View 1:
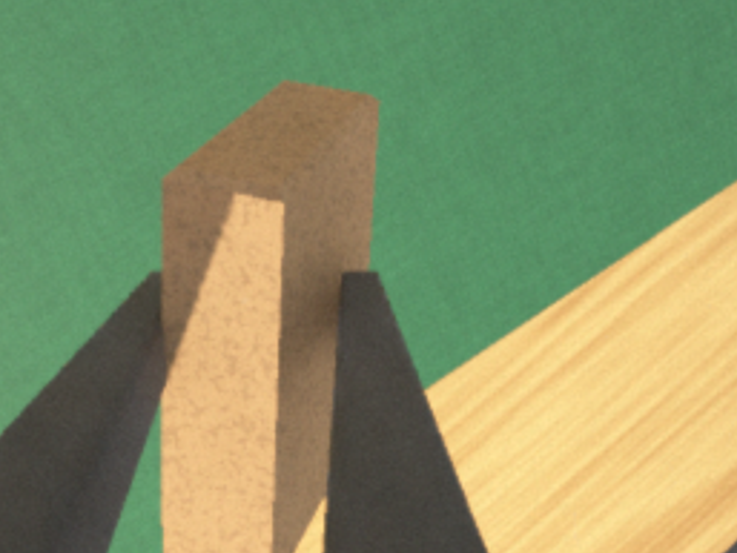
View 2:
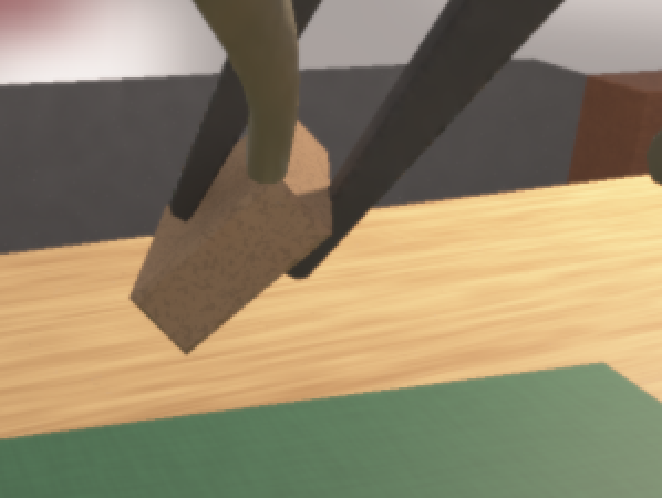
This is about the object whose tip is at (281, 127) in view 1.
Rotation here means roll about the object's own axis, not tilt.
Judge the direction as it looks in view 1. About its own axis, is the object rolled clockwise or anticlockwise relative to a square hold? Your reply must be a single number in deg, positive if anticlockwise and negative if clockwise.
-18
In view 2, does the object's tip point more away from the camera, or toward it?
Toward
